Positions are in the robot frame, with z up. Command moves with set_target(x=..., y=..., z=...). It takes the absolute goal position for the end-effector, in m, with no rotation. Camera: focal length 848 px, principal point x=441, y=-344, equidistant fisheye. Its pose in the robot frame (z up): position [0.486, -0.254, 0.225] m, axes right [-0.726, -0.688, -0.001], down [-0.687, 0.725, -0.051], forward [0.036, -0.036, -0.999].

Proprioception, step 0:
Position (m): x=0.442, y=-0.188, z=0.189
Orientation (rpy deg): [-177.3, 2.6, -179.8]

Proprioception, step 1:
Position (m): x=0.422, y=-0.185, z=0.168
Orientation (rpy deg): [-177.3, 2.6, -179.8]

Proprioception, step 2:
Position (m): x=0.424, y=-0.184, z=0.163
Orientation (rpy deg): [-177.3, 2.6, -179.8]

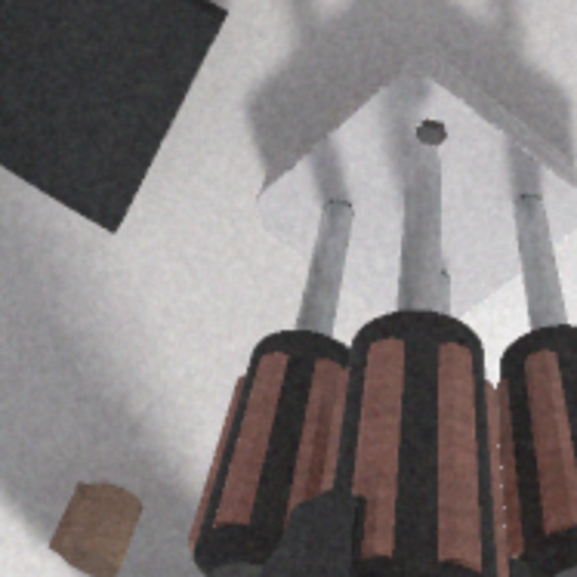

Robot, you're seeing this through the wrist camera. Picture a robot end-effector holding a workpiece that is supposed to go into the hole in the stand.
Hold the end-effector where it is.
set_target(x=0.424, y=-0.184, z=0.163)
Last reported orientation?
[-177.3, 2.6, -179.8]
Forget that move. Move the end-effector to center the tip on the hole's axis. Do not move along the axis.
set_target(x=0.424, y=-0.186, z=0.163)
